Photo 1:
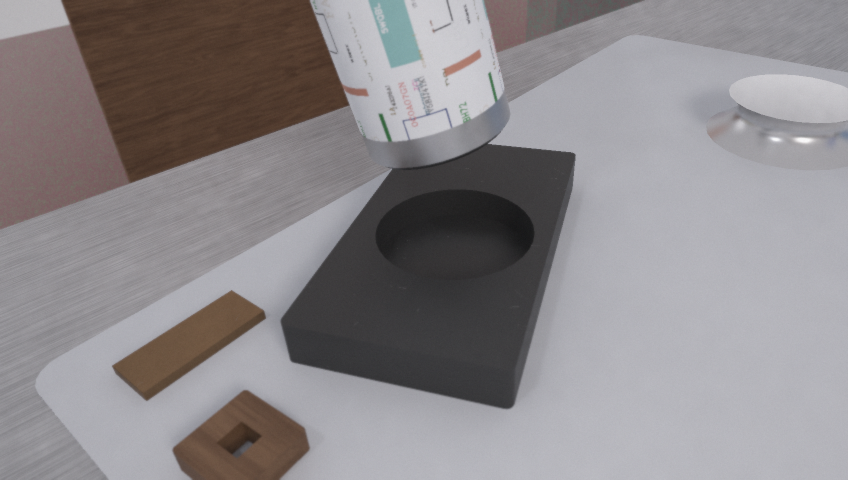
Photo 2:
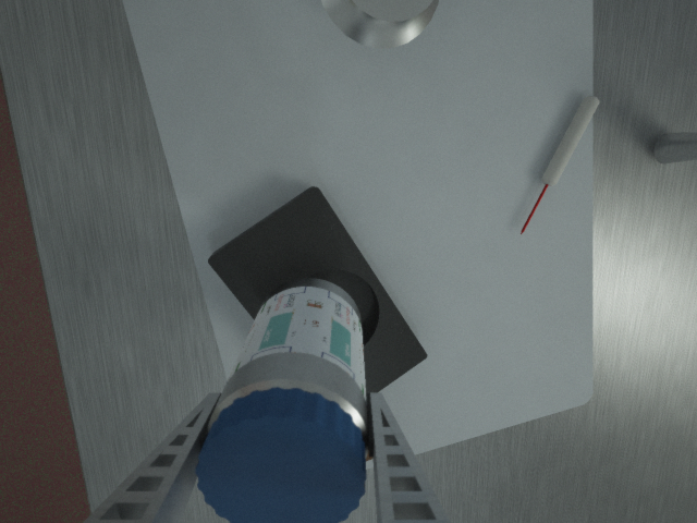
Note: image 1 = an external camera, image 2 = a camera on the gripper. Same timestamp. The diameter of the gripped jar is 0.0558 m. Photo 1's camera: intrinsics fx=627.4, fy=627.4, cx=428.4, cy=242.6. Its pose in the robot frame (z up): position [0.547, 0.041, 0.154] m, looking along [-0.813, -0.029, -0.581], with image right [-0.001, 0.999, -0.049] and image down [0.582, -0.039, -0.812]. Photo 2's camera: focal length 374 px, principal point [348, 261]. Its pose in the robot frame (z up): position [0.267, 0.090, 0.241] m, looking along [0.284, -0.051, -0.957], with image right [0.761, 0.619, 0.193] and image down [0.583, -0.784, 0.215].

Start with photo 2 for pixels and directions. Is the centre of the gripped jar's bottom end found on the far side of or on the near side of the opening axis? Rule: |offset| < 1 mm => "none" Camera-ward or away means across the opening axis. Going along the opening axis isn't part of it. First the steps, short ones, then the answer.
Photo 2: leading end at [310, 322], opening at [333, 315]
Photo 1: leading end at [439, 135], opening at [454, 230]
Let g be the gap along the axis, d the offset away from photo 2's camera, and s the offset to the right in photo 2
s ≈ -14.1 mm
In photo 2 it looks -1.6 mm out along the axis: 0.38 g + 0.92 d + 0.07 s = -1.6
In photo 1 it looks 36.3 mm out along the axis: 0.82 g - 0.48 d - 0.31 s = 36.3
Solving: g = 31.0 mm, d = -13.5 mm
So: Near side
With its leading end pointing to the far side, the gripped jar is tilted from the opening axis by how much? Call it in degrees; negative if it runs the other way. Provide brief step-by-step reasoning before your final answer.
Leading end at [310, 322]
50 mm back along its center line: [299, 384]
If it were straight, that would be at [321, 367]
The difference has a component of 9.8 px to the far side
At about 2.13 px/mm, that's 9.8 / 2.13 = 4.6 mm
Its rear end leans asin(4.6 / 50) = 5° that way, so its leading end points to the near side
So: -5
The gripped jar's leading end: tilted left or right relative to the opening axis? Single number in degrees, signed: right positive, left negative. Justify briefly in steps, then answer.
Leading end at [310, 322]
50 mm back along its center line: [299, 384]
If it were straight, that would be at [321, 367]
The difference has a component of 27.5 px left
At about 2.42 px/mm, that's 27.5 / 2.42 = 11.4 mm
Its rear end leans asin(11.4 / 50) = 13° that way, so its leading end points right
So: 13
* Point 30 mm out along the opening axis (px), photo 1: [452, 160]
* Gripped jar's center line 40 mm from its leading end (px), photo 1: [407, 32]
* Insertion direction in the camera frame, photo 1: [0.05, 0.81, 0.58]
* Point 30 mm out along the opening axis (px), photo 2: [341, 334]
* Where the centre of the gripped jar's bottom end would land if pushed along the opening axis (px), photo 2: [305, 304]
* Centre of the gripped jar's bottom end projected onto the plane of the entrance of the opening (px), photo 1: [442, 204]
